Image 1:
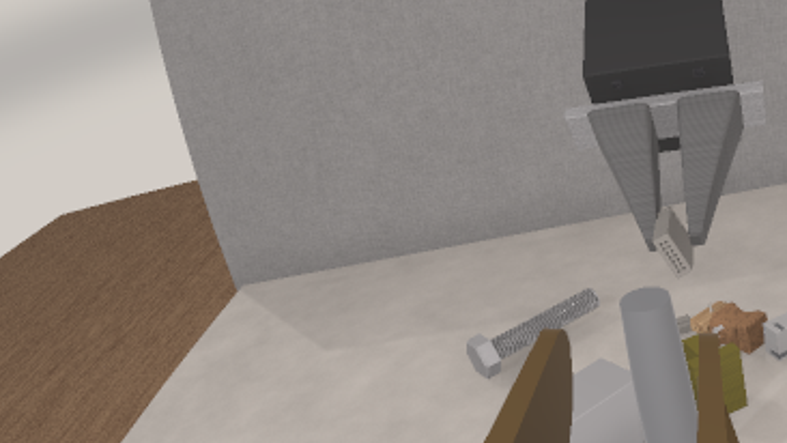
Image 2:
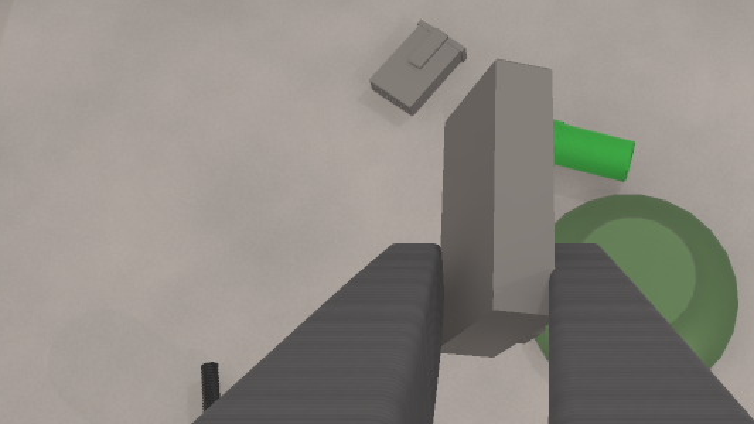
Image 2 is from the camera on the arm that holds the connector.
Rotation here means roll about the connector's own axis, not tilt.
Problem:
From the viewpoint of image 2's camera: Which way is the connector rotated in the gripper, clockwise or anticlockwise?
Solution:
clockwise
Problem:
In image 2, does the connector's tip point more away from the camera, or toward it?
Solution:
away
